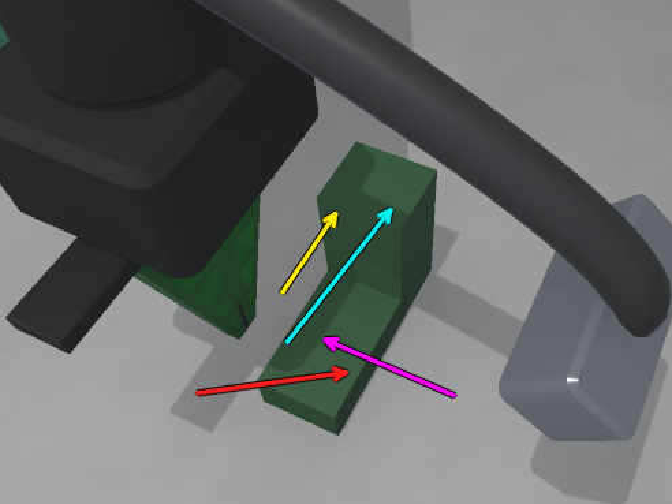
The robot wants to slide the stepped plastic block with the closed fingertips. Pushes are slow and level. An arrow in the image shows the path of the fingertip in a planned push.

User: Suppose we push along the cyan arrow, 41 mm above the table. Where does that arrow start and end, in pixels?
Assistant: From [287, 341] to [390, 210]

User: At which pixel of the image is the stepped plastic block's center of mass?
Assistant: [363, 276]

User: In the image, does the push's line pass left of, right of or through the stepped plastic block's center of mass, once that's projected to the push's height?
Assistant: Through it

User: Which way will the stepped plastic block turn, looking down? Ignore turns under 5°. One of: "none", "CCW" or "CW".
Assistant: none
